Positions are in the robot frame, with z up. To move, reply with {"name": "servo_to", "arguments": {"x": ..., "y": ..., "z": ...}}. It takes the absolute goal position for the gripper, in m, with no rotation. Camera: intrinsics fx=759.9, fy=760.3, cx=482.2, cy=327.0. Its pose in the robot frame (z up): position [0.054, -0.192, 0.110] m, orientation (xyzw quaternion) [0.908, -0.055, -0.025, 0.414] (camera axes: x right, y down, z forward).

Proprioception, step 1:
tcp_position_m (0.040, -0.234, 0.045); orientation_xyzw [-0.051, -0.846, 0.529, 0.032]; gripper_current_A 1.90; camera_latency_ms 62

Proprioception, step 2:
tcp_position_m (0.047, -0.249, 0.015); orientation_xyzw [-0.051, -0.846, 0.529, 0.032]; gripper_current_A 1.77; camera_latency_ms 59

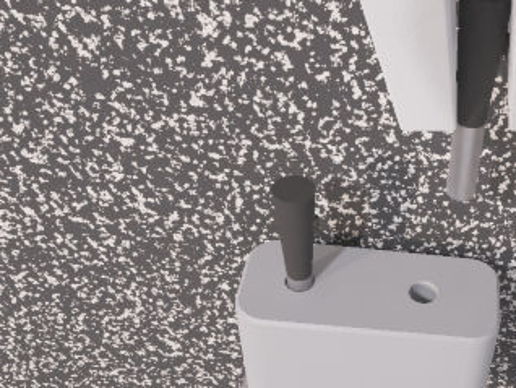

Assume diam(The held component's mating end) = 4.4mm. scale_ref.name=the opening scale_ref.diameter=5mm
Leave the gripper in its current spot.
{"name": "servo_to", "arguments": {"x": 0.047, "y": -0.249, "z": 0.015}}
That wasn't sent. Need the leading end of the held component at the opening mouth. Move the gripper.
{"name": "servo_to", "arguments": {"x": 0.037, "y": -0.274, "z": 0.012}}
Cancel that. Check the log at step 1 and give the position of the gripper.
(0.040, -0.234, 0.045)
